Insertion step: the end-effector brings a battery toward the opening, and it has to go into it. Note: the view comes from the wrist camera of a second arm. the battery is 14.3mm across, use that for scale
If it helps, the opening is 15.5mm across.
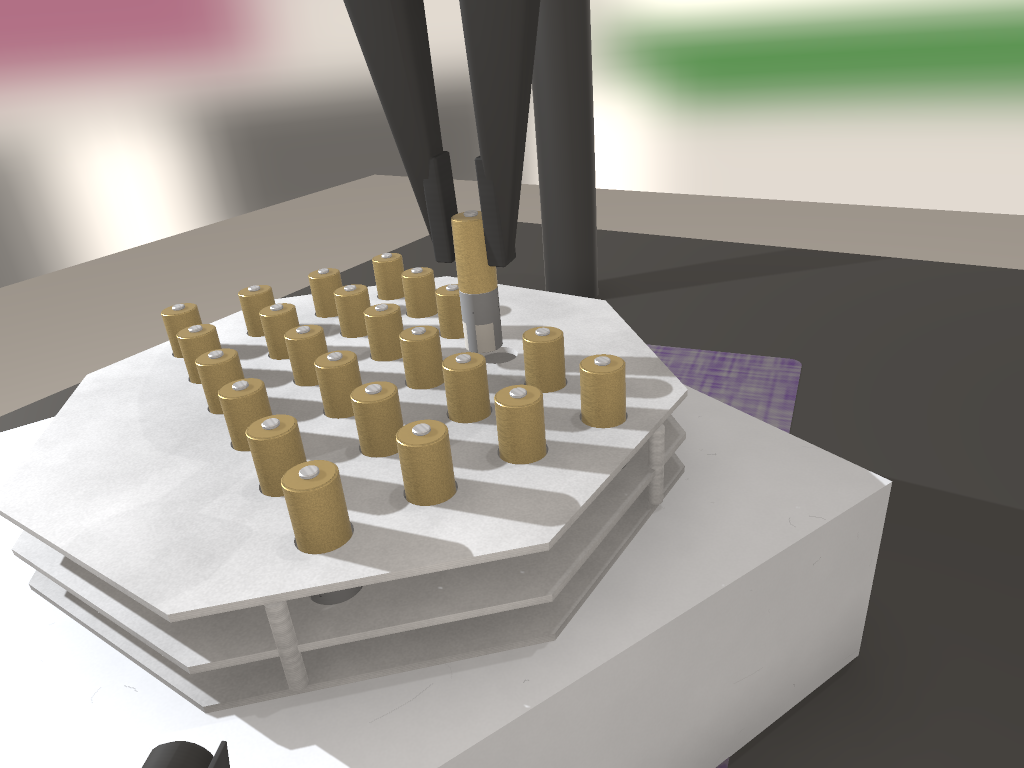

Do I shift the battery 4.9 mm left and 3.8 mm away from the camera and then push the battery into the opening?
Not yet. That move goes the wrong way. Shift the battery 4.9 mm right and 3.8 mm away from the camera. Then push it straight in.
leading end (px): (484, 345)
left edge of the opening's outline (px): (478, 357)
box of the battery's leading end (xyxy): [465, 338, 502, 353]
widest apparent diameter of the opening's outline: 40 px
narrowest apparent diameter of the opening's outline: 16 px
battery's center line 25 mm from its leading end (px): (477, 283)
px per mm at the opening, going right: 2.6
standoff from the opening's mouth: 6.1 mm
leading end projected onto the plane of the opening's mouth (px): (485, 360)
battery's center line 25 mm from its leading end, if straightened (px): (477, 283)
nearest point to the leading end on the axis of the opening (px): (496, 340)
